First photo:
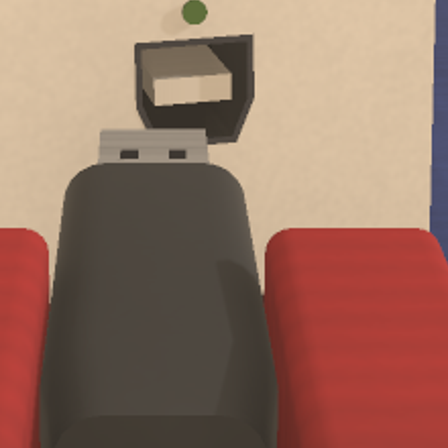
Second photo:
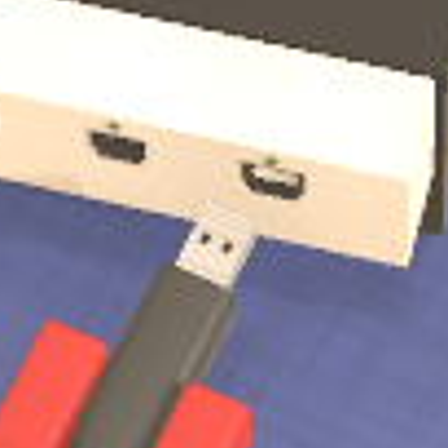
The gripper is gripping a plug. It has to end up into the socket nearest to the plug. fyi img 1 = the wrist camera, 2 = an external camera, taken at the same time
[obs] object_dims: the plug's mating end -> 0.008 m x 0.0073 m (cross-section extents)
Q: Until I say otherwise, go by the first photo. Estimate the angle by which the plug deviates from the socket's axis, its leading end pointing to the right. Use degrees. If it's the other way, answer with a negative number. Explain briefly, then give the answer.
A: Leading end at x=152, y=173
30 mm back along its center line: x=157, y=361
If it were straight, that would be at x=255, y=353
The difference has a component of 96.7 px to the left
At about 16.83 px/mm, that's 96.7 / 16.83 = 5.7 mm
Its tail end leans asin(5.7 / 30) = 11° that way, so its leading end points to the right
Answer: 11
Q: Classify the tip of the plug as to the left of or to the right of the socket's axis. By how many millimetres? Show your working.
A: Leading end at x=152, y=173, socket at x=195, y=92
Gap along the axis ≈ 5.6 mm
Pushed straight in, it lands at x=138, y=148
Its miss has a component of 56.3 px to the left
Scale that way ≈ 12.17 px/mm
Offset = 56.3 / 12.17 = 4.6 mm
Answer: left, 4.6 mm
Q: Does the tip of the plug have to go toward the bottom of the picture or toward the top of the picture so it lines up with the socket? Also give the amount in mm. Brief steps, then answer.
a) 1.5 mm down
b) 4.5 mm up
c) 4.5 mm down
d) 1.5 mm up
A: Leading end at x=152, y=173, socket at x=195, y=92
Gap along the axis ≈ 5.6 mm
Pushed straight in, it lands at x=138, y=148
Its miss has a component of 52.5 px toward the bottom of the picture
Scale that way ≈ 11.79 px/mm
Offset = 52.5 / 11.79 = 4.5 mm
Answer: b
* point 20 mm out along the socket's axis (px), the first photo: x=262, y=181
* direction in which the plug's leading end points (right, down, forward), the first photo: [0.00, -0.26, 0.97]
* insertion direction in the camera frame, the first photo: [-0.19, -0.25, 0.95]
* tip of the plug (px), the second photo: x=233, y=222
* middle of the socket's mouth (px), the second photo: x=273, y=182
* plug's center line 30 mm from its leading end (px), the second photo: x=143, y=393
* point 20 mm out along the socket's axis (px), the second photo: x=238, y=303
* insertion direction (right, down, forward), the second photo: [0.25, -0.91, 0.34]
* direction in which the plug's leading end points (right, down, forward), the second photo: [0.43, -0.85, 0.31]
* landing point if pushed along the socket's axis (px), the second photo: x=243, y=189
